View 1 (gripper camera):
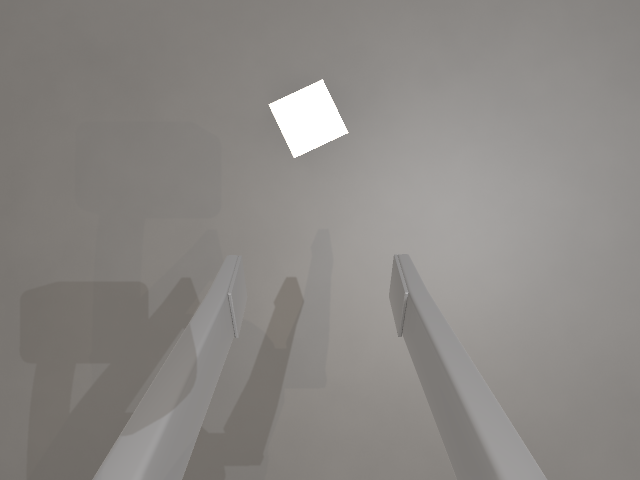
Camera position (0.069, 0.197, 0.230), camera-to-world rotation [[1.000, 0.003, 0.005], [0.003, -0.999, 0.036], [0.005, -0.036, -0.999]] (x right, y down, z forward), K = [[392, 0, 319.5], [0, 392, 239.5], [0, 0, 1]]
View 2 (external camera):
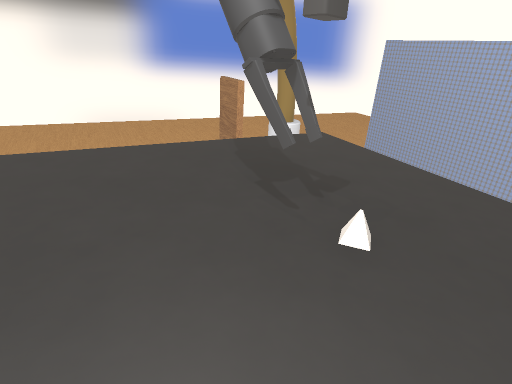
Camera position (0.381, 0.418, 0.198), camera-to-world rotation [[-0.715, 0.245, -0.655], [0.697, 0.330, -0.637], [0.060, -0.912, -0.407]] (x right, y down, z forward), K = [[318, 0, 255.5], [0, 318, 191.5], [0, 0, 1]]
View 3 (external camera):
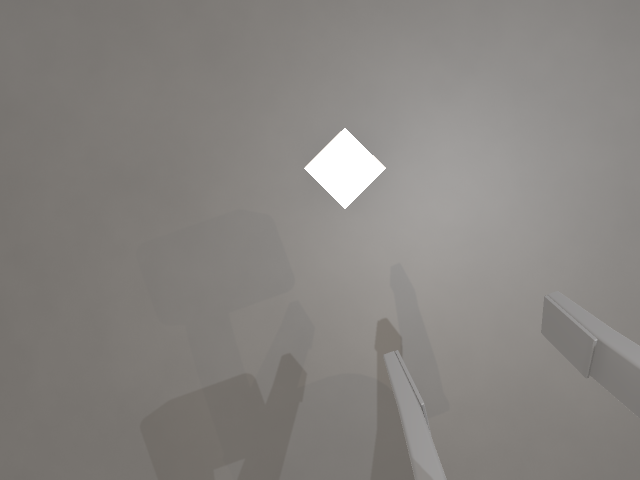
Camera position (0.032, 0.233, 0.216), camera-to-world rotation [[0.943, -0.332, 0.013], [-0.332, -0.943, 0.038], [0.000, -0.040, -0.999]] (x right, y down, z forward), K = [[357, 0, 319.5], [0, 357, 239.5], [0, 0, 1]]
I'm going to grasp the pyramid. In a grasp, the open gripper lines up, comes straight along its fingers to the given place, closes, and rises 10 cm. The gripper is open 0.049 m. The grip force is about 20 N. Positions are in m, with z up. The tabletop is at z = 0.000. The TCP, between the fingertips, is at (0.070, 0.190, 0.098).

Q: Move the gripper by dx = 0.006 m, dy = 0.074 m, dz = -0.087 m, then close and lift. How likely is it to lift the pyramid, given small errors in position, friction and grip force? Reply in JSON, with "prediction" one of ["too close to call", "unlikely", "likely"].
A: {"prediction": "unlikely"}
